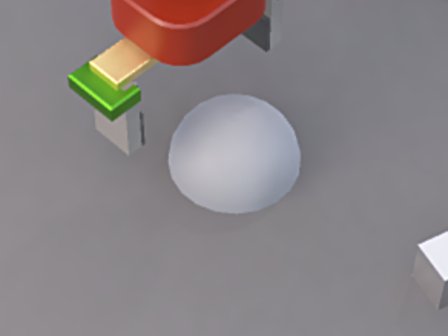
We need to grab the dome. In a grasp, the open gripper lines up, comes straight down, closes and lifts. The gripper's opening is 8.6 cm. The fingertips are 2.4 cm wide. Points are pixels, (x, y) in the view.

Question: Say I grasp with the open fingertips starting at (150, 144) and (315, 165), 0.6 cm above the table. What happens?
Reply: It's held firmly, and lifts cleanly.
